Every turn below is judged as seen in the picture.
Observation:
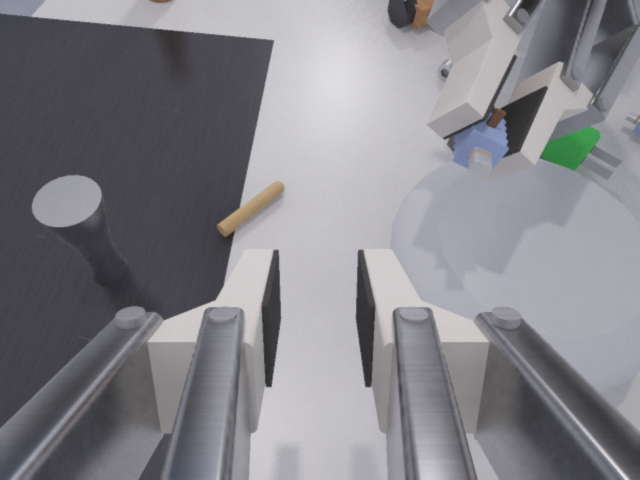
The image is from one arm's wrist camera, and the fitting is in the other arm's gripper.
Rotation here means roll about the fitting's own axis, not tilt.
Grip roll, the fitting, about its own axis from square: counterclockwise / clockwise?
Counterclockwise
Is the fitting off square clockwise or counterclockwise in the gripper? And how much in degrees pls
Counterclockwise, 17 degrees
